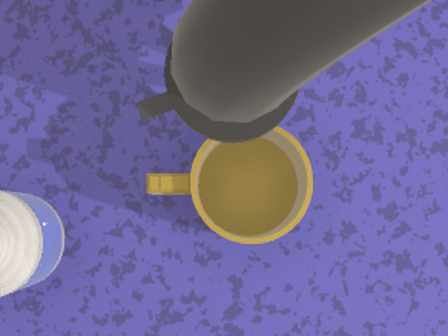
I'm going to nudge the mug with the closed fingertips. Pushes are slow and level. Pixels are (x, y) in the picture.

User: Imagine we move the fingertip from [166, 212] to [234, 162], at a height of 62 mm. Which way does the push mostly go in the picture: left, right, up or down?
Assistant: right

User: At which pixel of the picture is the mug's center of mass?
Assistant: [239, 184]

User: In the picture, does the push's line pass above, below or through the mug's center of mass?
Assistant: Above it

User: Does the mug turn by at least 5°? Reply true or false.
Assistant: true
